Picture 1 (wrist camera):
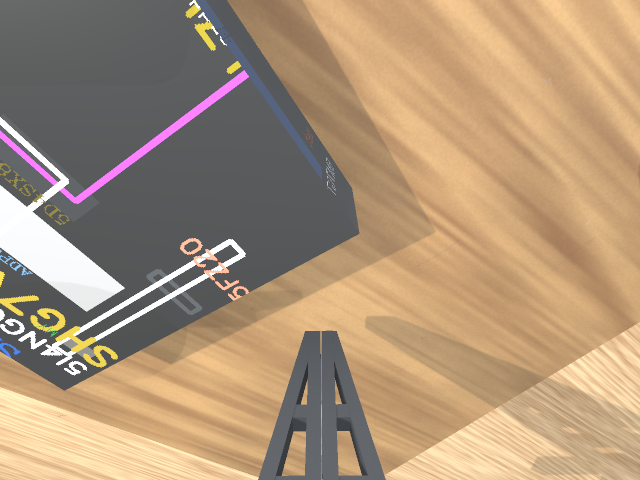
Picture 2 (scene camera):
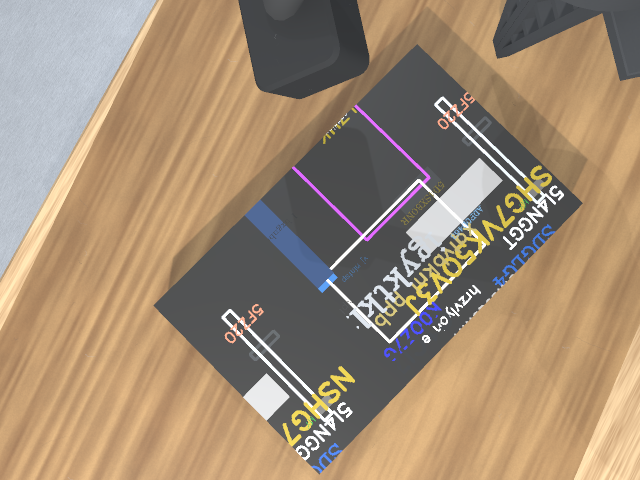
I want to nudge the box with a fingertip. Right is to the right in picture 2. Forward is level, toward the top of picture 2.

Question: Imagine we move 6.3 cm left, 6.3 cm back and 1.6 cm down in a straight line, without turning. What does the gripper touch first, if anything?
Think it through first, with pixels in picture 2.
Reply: Path of the gripper's tip: [500, 48] to [370, 181]
Height above the table: 2.0 cm to 0.4 cm
After 2.4 cm, a finger hits the box at [467, 92].
Answer: The box
